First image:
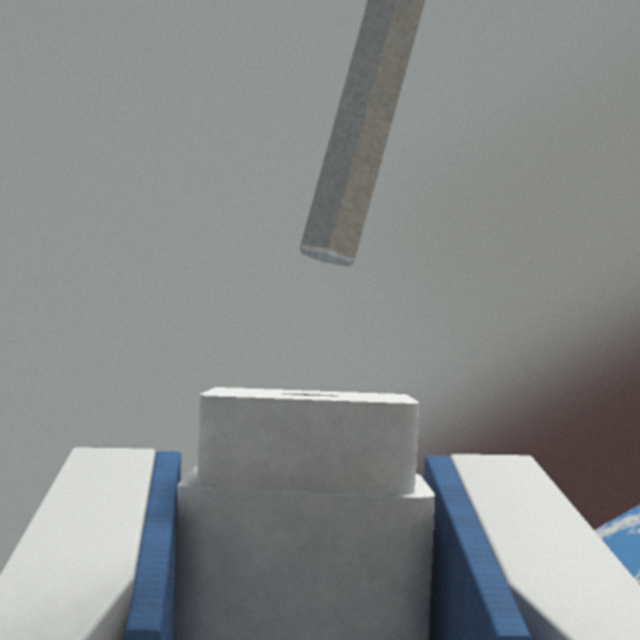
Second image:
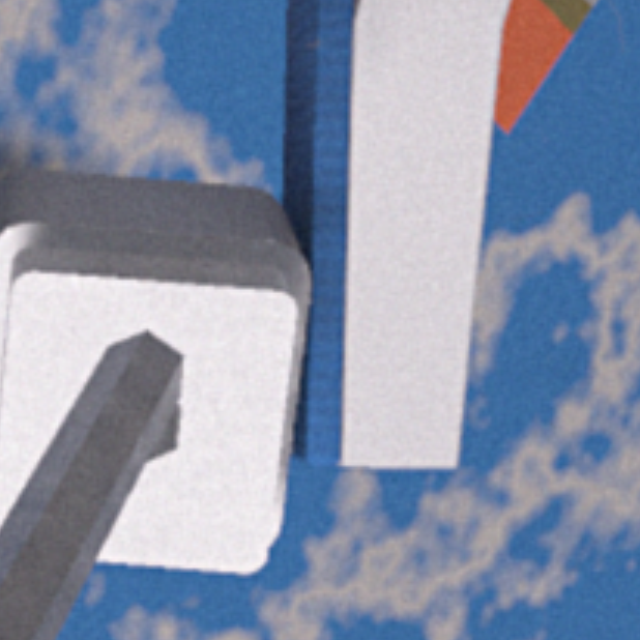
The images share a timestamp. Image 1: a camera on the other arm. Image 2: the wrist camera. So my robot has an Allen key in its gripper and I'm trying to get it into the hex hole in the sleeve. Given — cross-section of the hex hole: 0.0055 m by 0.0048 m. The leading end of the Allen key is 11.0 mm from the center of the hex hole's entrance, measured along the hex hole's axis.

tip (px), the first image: x=325, y=258
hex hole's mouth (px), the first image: x=309, y=394
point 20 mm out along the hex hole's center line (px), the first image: x=318, y=153
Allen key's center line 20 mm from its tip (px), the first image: x=391, y=17
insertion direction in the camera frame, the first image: [-0.04, 1.00, 0.05]
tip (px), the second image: x=145, y=369
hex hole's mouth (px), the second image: x=140, y=424
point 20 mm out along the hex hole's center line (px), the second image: x=157, y=524
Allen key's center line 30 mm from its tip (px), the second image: x=27, y=581
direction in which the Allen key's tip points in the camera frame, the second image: [0.31, -0.39, 0.87]
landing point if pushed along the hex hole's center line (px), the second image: x=136, y=322
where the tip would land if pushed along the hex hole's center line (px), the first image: x=320, y=398
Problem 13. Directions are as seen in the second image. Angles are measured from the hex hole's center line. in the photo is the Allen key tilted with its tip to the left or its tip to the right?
right
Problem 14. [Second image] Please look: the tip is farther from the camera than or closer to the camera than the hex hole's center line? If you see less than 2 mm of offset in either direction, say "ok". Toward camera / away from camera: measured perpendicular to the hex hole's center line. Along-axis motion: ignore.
closer
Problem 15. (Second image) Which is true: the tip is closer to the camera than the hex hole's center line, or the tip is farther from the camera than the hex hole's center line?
closer
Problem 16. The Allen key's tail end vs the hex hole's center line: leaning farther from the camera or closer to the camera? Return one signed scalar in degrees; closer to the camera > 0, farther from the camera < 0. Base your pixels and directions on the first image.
-7
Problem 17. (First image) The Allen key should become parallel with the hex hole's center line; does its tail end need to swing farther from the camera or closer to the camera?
closer
